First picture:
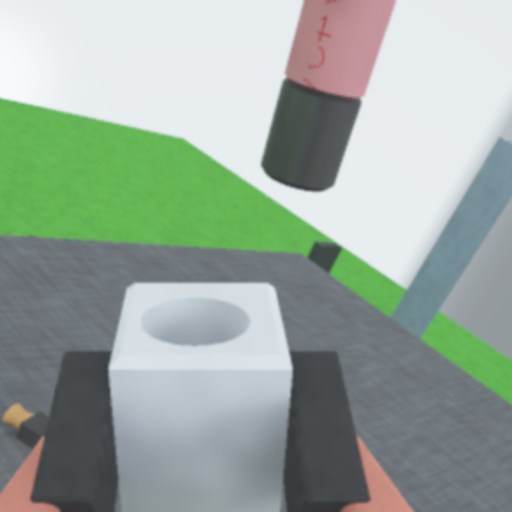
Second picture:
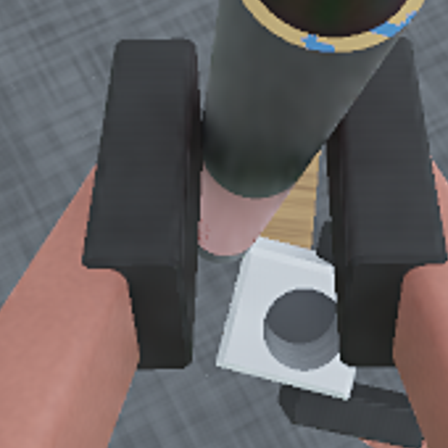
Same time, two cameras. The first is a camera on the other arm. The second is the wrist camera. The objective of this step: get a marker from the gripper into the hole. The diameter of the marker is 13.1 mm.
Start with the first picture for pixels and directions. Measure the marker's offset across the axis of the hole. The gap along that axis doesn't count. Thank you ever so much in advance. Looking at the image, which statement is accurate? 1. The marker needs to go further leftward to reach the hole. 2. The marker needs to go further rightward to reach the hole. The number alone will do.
1
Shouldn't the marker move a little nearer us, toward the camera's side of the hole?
Yes
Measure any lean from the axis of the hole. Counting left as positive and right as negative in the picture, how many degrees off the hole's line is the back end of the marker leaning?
-13°
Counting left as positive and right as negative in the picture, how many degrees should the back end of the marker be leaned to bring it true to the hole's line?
13°
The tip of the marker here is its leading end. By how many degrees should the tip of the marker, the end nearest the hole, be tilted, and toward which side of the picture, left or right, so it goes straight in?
13° to the right
